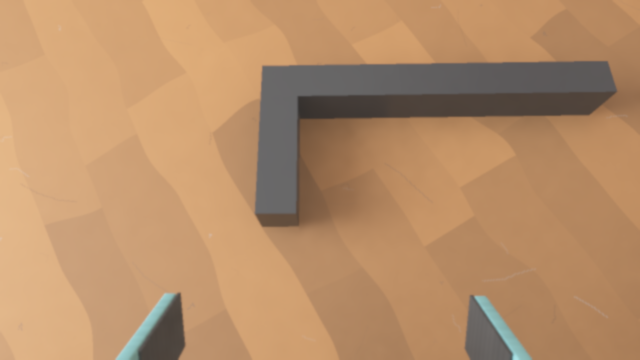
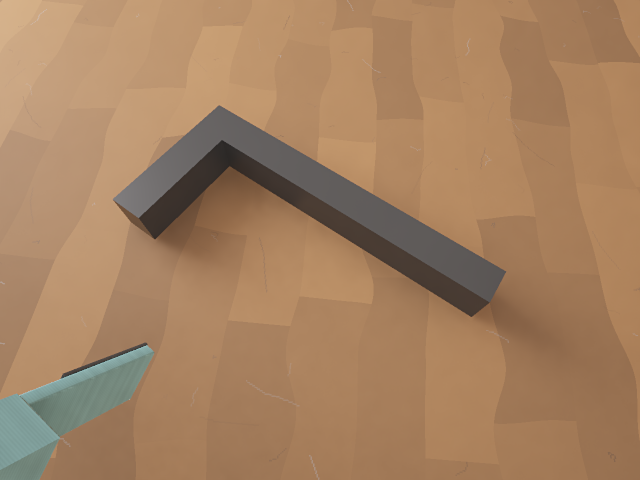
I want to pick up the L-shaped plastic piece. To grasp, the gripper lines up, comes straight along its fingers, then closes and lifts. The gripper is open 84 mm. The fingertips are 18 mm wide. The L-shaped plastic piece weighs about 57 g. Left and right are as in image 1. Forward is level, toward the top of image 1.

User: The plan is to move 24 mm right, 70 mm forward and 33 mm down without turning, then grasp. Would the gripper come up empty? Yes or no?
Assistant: Yes
